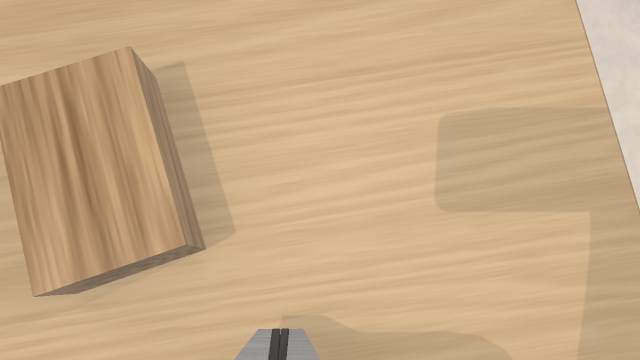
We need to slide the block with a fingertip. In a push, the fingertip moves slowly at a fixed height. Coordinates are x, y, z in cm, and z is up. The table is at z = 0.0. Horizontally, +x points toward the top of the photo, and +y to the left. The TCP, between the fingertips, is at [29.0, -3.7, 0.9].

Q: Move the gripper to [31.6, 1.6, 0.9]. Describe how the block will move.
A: It slides, and turns clockwise by about 20° (seen from above).
